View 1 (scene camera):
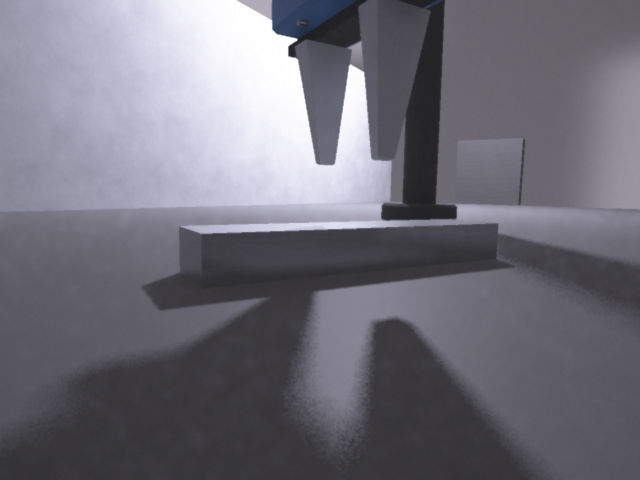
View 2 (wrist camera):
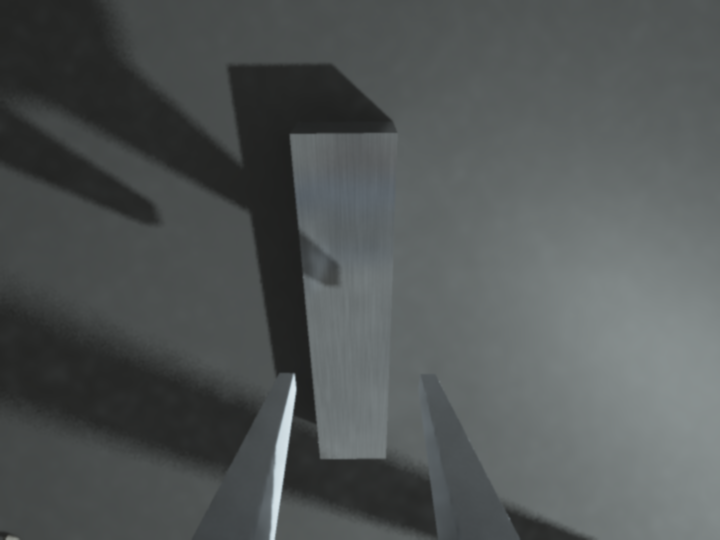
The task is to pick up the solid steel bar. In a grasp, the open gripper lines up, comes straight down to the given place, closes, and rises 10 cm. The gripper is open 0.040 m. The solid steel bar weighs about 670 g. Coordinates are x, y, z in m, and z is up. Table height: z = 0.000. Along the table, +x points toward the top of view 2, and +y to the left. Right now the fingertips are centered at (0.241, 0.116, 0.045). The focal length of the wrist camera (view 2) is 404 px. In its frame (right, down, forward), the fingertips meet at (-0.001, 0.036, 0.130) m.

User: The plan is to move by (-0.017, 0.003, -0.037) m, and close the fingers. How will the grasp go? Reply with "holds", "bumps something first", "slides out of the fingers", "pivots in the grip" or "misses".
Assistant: holds

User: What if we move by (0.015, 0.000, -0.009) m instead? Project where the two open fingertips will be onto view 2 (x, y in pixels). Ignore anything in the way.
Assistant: (295, 326) and (418, 327)
